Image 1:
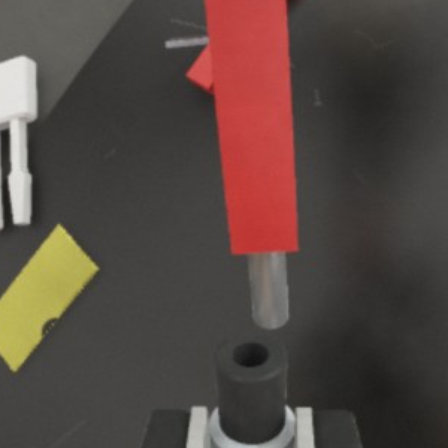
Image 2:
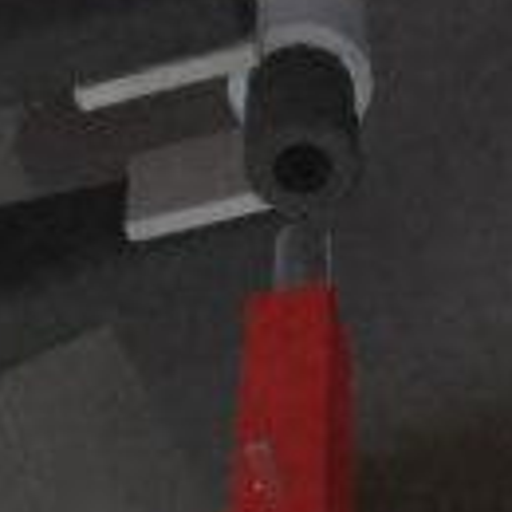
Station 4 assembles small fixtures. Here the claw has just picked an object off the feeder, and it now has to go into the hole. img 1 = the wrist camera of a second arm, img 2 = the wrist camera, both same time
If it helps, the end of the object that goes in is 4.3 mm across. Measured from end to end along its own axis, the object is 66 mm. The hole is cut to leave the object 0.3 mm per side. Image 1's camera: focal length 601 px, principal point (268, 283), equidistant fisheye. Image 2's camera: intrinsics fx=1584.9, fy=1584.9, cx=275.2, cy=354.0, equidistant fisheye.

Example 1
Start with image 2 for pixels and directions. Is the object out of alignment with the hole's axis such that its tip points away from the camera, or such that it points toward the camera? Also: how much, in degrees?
away, 3°
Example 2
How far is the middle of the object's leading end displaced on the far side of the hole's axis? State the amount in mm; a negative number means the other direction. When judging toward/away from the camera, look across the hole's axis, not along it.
3
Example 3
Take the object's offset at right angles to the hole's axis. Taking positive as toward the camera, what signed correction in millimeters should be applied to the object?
+3 mm
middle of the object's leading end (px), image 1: (271, 318)
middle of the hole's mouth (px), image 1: (250, 354)
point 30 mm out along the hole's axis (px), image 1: (245, 133)
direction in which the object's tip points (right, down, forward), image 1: [0.06, 0.80, 0.59]
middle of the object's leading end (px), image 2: (303, 243)
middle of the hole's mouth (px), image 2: (302, 169)
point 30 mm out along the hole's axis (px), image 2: (310, 414)
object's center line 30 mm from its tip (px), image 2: (293, 496)
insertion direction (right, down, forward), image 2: [0.00, -0.63, 0.78]
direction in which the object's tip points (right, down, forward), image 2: [0.04, -0.59, 0.81]
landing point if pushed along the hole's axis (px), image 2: (302, 197)
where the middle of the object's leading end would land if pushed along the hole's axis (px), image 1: (271, 358)
